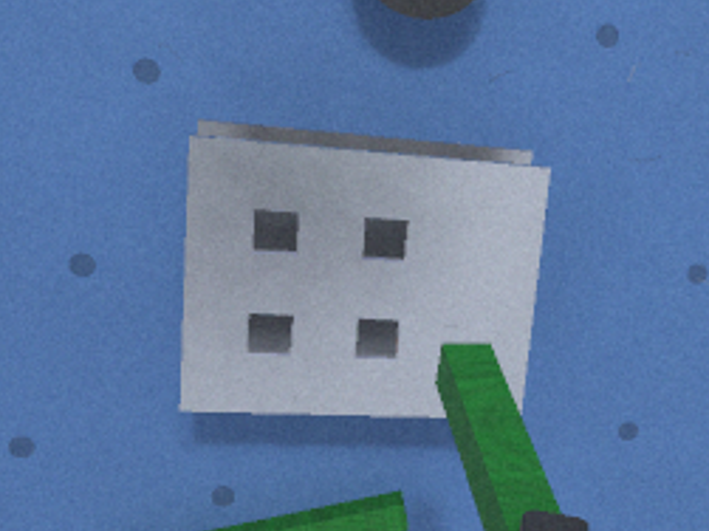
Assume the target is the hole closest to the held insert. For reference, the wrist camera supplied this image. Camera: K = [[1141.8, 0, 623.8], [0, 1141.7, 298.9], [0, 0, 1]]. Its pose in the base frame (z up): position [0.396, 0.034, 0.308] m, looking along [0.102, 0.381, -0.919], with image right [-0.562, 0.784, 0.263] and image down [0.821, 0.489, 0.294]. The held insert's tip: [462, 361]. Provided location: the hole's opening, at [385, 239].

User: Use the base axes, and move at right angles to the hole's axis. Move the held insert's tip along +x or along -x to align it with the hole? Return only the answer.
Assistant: +x
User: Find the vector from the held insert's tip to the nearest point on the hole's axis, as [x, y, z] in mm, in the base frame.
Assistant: [2.9, -6.5, 0.0]
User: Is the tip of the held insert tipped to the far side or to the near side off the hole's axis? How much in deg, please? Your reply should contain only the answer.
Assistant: 16 degrees to the near side
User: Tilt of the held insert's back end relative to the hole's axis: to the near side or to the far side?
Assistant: far side
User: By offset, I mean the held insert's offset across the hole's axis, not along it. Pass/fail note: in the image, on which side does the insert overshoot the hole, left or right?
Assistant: Right
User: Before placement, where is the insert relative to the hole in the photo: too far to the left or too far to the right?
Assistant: It's too far to the right.
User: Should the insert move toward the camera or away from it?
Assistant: toward
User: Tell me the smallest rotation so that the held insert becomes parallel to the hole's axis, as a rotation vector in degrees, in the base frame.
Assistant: [12, -10, 0]
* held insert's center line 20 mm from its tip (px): [490, 436]
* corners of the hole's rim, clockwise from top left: [366, 218], [407, 221], [404, 260], [363, 258]
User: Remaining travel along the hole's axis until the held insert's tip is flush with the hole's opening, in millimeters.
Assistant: Can't tell exactly when looking along the axis: probably 60 to 87 mm. A side view would settle it.
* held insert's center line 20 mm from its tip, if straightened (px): [480, 407]
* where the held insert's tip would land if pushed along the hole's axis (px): [416, 243]
